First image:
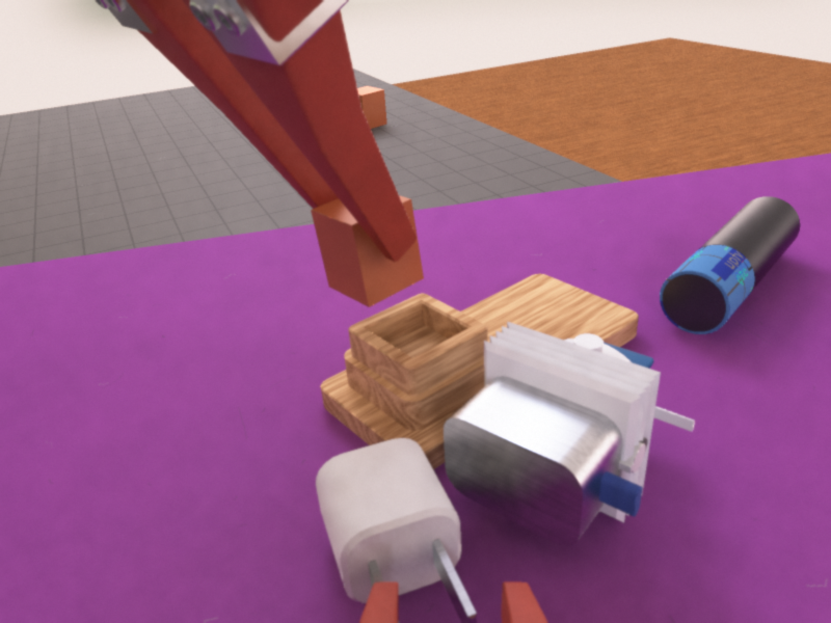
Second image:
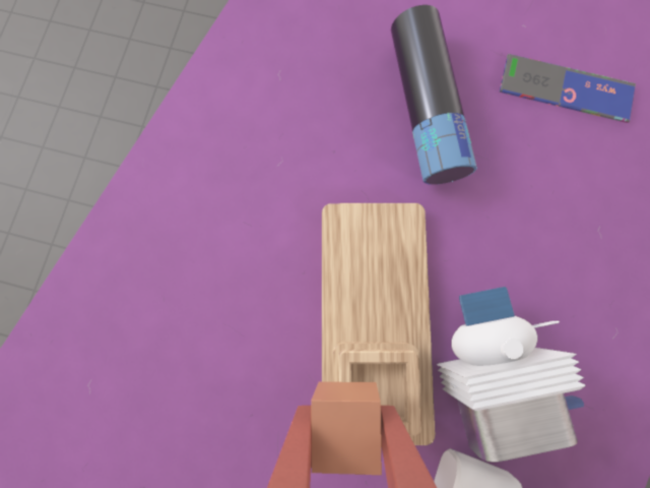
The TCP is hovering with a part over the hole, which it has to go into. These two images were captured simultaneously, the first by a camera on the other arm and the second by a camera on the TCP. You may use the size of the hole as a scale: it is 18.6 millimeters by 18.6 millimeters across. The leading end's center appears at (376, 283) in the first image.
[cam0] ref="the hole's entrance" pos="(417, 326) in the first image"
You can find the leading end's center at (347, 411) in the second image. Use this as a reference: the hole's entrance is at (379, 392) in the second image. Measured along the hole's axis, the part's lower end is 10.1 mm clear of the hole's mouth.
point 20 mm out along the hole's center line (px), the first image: (412, 256)
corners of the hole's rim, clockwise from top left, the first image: (366, 327), (421, 301), (468, 326), (412, 355)
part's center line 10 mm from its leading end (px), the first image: (369, 248)
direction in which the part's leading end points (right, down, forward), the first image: [0.14, 0.85, 0.50]
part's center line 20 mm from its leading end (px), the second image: (346, 434)
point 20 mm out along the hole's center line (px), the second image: (387, 406)
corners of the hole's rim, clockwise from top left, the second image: (351, 363), (406, 363), (408, 422), (351, 422)
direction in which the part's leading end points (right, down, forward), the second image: [0.08, 0.12, 0.99]
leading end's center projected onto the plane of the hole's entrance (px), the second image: (346, 404)
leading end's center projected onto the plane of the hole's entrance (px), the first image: (379, 316)

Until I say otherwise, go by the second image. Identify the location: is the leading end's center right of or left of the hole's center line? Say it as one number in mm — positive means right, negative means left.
-11

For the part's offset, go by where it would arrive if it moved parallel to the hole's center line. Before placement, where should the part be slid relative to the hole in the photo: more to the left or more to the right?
It should be slid more to the right.

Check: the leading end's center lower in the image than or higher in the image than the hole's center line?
lower

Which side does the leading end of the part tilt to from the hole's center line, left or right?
right

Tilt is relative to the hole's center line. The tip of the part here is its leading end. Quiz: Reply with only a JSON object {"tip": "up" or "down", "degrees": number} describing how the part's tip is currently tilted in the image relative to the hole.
{"tip": "up", "degrees": 3}

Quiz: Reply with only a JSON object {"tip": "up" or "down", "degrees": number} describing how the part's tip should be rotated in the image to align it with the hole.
{"tip": "down", "degrees": 3}

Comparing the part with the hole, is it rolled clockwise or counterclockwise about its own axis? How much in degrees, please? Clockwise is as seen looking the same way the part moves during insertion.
0°
